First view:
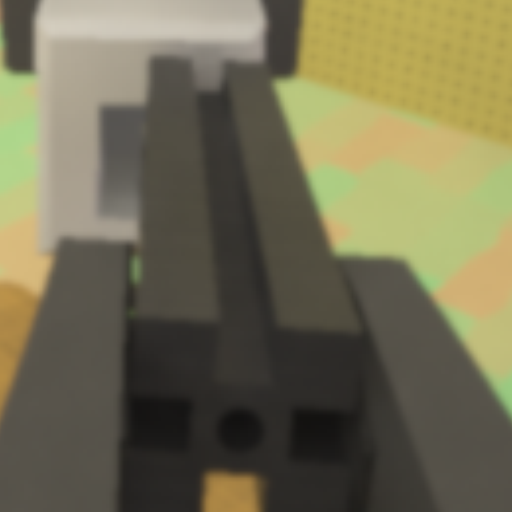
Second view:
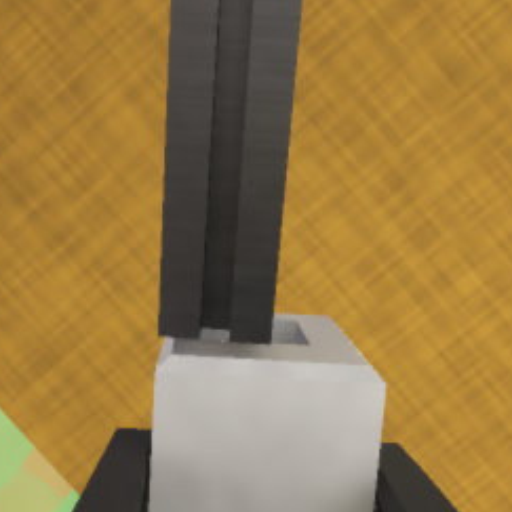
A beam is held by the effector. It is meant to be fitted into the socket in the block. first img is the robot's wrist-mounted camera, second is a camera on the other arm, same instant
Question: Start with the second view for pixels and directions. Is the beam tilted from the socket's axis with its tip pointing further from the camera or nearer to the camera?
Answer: Further

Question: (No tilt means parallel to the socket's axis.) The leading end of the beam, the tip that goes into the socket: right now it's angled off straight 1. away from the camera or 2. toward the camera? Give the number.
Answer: 1

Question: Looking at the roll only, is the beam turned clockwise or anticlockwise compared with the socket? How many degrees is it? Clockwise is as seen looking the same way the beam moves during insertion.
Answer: 3 deg clockwise

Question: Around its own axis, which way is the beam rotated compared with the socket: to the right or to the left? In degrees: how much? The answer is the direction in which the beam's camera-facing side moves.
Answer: 3 deg left

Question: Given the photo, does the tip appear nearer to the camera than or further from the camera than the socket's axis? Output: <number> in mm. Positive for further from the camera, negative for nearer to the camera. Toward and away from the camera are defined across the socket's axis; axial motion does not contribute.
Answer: -8.6

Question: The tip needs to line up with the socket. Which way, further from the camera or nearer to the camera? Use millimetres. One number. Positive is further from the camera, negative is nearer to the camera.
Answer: 8.6
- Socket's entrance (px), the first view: (160, 163)
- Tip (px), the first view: (203, 115)
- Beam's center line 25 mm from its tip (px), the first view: (210, 178)
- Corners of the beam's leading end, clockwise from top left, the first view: (148, 54), (266, 62), (257, 175), (141, 167)
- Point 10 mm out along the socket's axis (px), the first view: (160, 199)
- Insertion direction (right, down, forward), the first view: [0.03, -0.28, 0.96]
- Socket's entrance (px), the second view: (249, 328)
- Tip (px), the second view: (216, 321)
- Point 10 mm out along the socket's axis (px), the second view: (253, 265)
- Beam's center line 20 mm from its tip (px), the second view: (225, 181)
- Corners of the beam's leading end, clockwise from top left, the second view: (170, 300), (267, 307), (270, 345), (157, 336)
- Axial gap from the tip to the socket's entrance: 2.8 mm
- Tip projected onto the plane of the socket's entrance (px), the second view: (215, 340)
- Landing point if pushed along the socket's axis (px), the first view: (202, 106)
